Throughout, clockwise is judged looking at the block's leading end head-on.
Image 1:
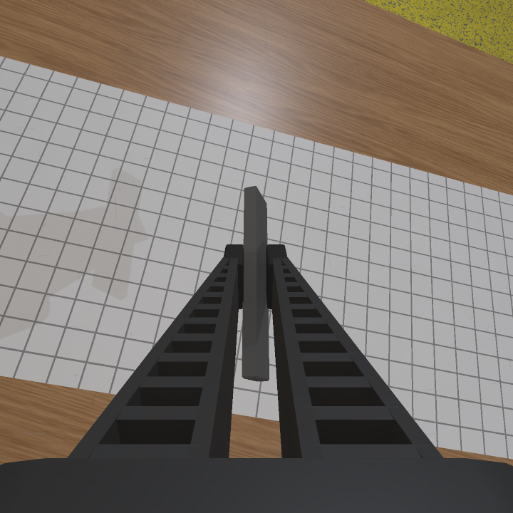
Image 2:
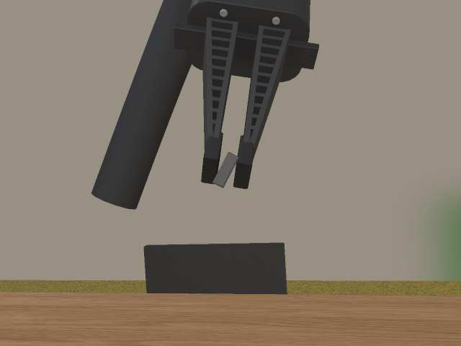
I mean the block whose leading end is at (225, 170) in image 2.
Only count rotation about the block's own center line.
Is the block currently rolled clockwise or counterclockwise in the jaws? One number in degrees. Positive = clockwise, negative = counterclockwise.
19
